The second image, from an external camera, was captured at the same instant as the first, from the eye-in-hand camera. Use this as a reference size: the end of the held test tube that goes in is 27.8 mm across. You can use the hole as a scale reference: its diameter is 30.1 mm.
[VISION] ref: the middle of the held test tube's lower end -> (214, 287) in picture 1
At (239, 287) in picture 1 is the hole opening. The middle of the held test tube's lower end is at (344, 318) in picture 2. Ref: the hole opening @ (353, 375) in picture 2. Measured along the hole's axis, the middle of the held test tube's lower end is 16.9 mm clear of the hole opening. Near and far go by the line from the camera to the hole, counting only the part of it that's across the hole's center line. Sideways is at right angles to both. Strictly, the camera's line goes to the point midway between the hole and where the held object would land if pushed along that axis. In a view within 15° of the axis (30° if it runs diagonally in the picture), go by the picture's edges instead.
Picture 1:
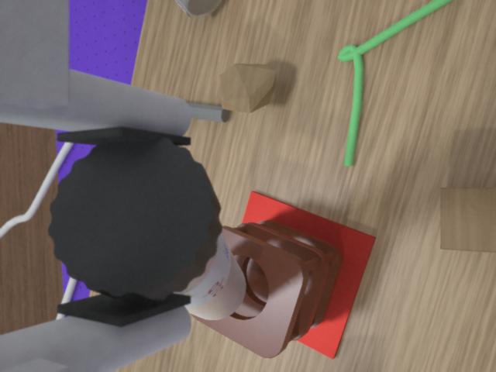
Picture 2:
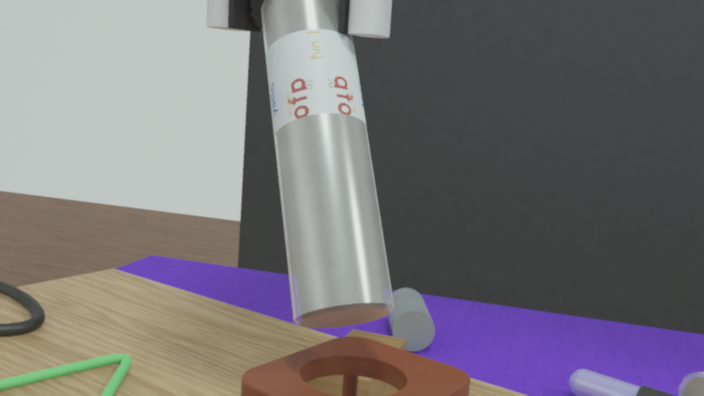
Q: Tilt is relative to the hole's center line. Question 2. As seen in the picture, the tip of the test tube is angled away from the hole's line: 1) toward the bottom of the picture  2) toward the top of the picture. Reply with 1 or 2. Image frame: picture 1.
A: 1

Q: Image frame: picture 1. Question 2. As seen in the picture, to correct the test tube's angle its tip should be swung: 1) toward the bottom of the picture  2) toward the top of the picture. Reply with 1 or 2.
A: 2

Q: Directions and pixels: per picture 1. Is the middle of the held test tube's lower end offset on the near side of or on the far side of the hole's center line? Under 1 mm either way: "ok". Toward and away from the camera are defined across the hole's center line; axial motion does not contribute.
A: far side

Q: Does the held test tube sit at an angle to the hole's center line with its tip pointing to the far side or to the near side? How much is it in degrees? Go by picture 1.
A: 29° to the far side

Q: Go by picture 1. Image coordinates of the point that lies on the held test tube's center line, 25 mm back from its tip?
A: (204, 278)

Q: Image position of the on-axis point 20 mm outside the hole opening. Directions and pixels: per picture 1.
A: (216, 296)

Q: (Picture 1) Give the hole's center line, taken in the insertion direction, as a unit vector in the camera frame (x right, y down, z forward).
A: [0.49, 0.00, 0.87]

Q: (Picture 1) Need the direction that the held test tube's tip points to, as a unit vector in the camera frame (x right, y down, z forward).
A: [0.09, 0.34, 0.94]

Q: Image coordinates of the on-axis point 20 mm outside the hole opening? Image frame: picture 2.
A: (358, 306)

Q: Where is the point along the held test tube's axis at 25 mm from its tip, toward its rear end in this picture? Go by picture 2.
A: (333, 232)

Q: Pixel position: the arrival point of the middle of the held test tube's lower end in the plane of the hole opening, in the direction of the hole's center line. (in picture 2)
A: (340, 377)

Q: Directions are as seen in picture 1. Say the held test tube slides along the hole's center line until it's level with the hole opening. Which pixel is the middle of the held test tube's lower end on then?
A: (234, 280)

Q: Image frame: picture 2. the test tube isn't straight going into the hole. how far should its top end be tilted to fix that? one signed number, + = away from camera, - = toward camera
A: -28°
